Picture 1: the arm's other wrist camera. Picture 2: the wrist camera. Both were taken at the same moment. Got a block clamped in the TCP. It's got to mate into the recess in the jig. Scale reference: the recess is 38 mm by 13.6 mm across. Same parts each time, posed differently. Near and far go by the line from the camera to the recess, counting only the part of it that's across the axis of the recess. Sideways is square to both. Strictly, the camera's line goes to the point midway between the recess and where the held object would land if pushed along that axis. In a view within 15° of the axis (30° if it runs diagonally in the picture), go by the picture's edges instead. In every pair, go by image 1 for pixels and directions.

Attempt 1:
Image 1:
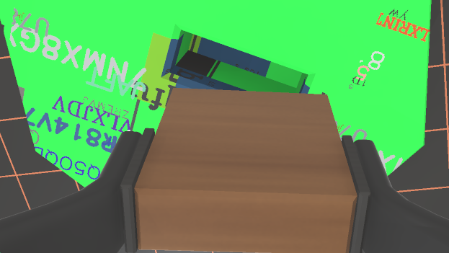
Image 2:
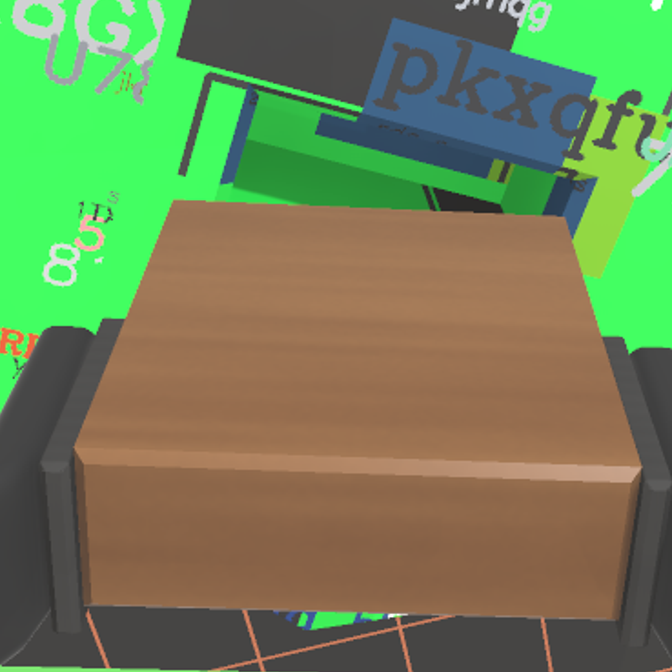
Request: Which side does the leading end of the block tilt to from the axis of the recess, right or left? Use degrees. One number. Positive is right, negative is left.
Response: -7.0
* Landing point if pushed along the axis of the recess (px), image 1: [259, 84]

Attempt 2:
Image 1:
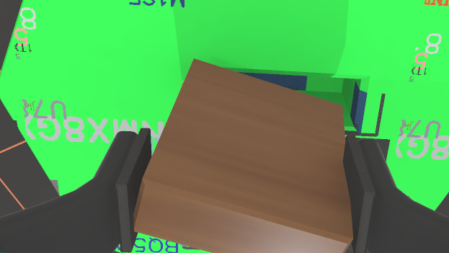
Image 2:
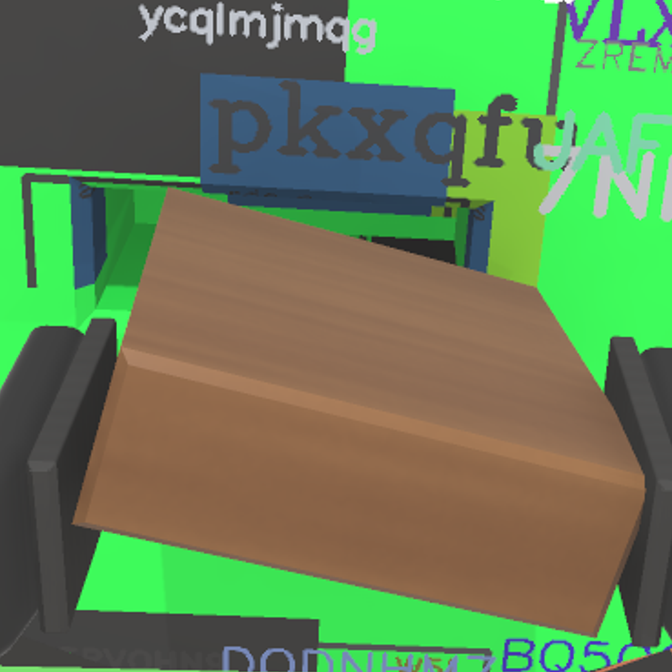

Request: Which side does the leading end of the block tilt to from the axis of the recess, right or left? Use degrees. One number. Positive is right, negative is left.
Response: 5.8

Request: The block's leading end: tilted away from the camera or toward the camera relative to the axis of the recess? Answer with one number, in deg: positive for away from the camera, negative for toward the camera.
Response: -7.6
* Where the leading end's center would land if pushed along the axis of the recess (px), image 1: [261, 96]

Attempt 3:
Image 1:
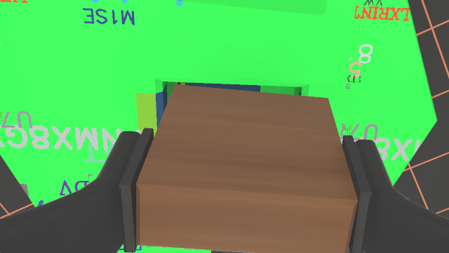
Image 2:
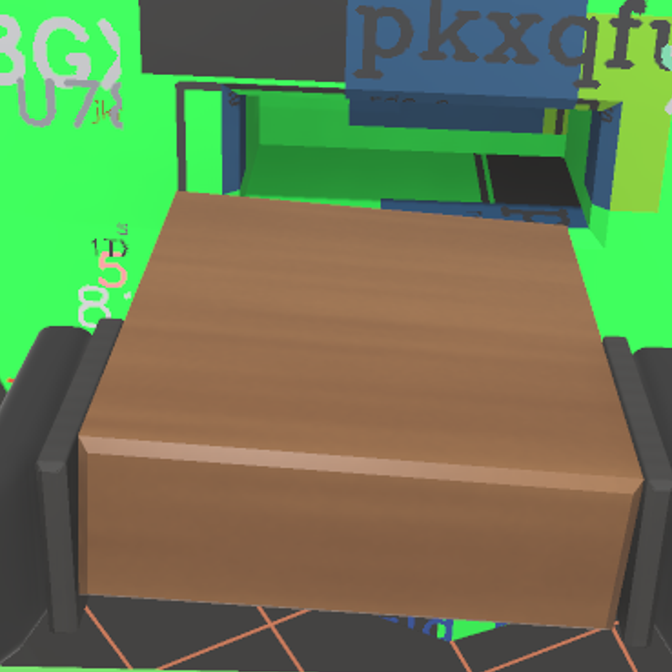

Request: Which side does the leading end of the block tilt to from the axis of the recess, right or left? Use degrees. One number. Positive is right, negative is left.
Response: 0.0

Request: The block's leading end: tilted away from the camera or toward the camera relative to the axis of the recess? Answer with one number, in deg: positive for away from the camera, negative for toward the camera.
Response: 0.0
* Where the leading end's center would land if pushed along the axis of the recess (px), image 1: [250, 92]

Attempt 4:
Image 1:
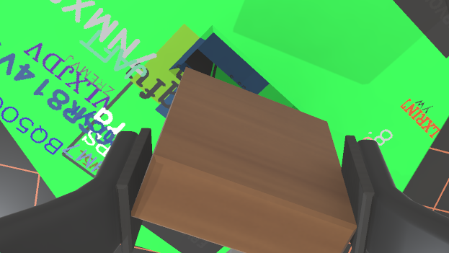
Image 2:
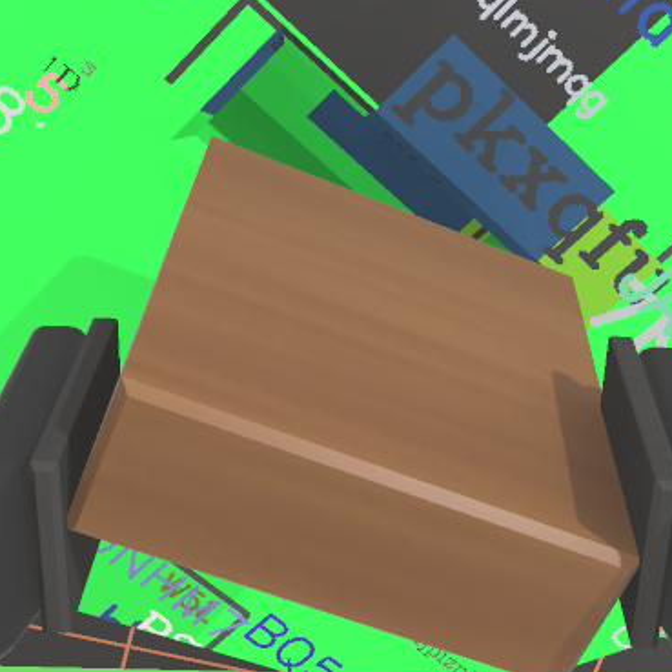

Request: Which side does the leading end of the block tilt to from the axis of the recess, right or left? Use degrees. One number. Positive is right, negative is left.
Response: -0.5

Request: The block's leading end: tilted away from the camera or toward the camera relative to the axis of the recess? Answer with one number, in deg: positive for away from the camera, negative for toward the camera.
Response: 1.4
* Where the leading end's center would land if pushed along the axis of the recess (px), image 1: [249, 98]

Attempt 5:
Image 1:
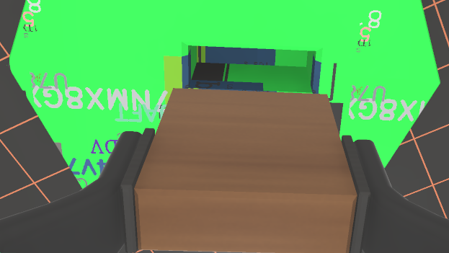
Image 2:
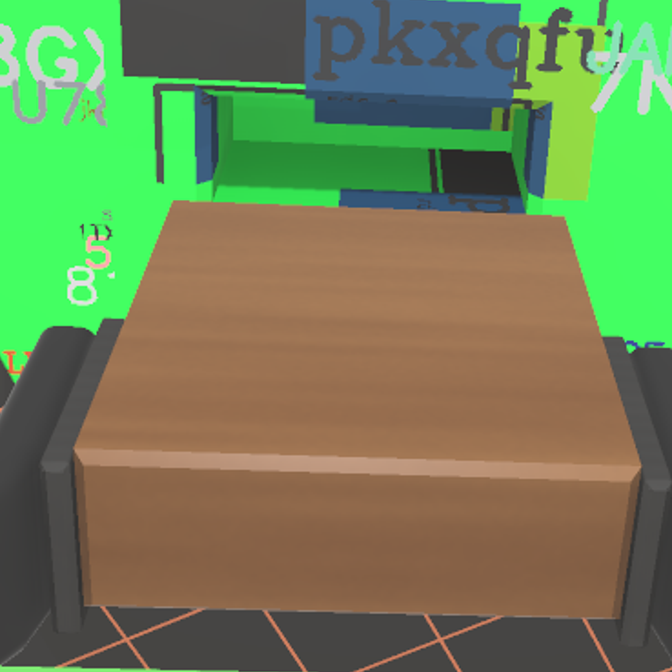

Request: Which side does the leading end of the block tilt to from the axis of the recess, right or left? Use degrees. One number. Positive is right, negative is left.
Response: 0.0

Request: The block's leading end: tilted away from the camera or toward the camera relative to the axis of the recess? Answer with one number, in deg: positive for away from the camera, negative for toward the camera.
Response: 0.0
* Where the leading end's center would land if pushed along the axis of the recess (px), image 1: [251, 71]
